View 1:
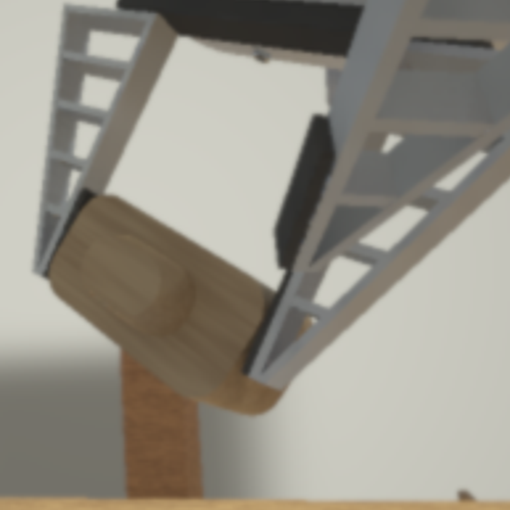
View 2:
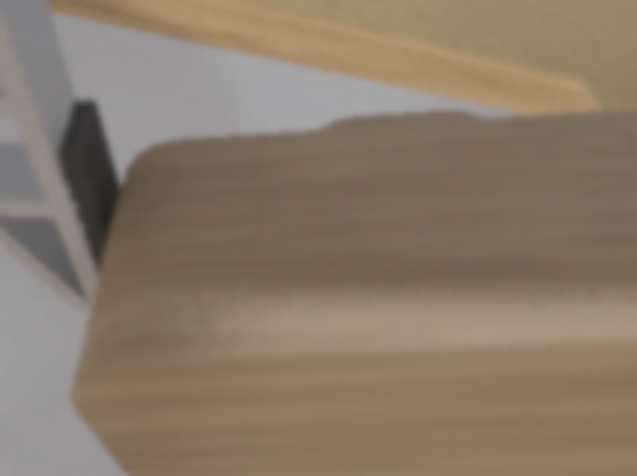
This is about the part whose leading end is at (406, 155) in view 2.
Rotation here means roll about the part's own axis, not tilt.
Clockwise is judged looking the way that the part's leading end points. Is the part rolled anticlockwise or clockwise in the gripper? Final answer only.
Anticlockwise
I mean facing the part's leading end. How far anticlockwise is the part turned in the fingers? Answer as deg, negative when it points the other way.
-8.9
